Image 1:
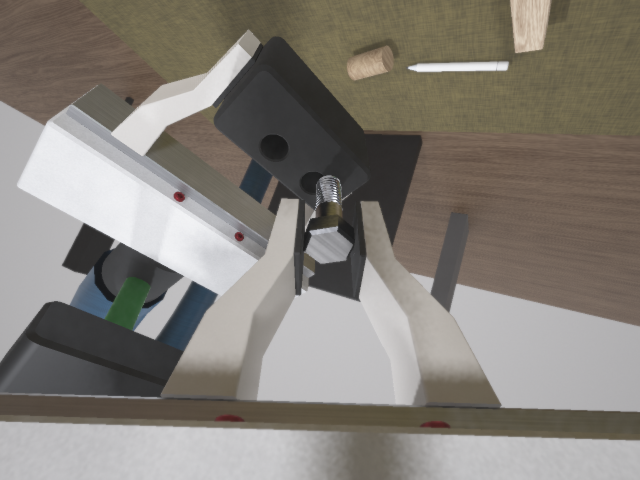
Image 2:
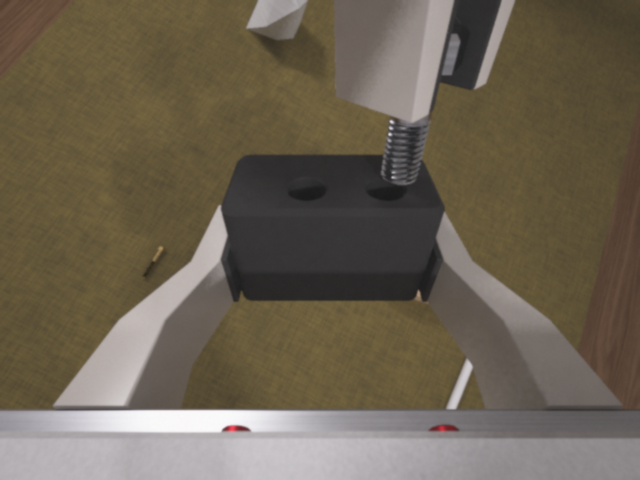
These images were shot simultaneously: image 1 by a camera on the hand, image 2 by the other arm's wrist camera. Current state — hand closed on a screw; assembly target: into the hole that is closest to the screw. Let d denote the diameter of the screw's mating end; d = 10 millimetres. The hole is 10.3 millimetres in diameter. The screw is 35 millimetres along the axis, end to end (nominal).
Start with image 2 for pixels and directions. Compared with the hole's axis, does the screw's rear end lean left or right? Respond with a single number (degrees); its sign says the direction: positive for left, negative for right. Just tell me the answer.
0
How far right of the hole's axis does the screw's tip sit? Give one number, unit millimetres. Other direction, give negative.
3
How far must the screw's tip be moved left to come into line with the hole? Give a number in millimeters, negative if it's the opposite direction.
3
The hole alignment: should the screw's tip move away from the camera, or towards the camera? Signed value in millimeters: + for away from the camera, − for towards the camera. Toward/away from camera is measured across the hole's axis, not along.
-5
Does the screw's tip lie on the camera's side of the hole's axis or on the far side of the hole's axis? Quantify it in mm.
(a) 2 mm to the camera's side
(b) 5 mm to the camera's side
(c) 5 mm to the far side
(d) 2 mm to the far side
c
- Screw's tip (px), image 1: (328, 185)
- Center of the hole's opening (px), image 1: (313, 183)
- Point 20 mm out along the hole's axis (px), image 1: (311, 215)
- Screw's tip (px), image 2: (398, 176)
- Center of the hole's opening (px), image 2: (385, 188)
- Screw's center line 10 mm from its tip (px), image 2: (405, 142)
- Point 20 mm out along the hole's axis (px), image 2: (397, 113)
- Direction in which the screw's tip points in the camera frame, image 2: [0.00, 0.73, 0.68]
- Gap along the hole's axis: 1 mm
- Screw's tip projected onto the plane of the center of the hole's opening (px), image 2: (398, 179)
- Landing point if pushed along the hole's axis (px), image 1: (328, 183)
